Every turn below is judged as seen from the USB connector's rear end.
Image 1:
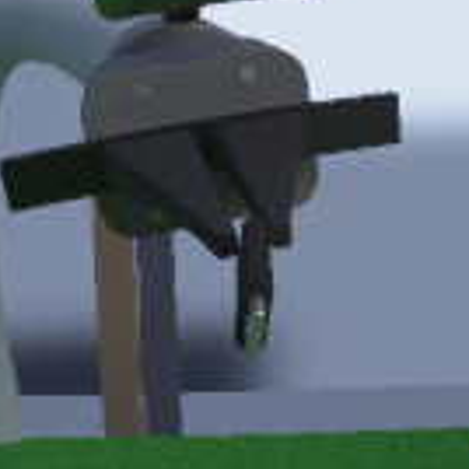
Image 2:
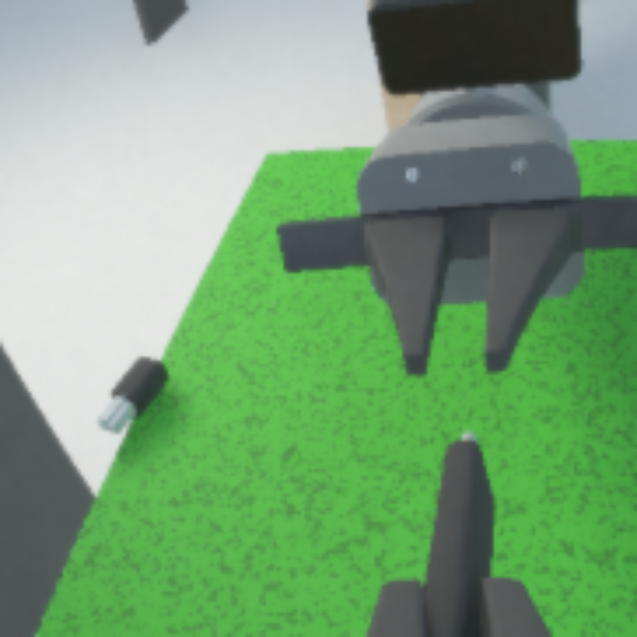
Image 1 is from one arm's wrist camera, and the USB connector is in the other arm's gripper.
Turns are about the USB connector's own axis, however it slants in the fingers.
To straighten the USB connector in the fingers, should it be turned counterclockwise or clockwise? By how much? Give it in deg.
clockwise, 16°

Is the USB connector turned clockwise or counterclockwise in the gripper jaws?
counterclockwise

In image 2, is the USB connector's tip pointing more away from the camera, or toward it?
away
